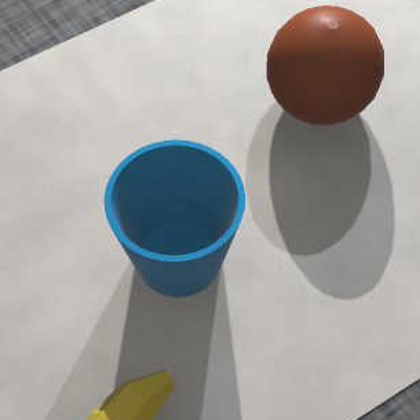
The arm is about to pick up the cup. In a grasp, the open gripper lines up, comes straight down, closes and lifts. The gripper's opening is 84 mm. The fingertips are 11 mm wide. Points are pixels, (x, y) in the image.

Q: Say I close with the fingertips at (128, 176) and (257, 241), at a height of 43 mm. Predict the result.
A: It's held firmly, and lifts cleanly.
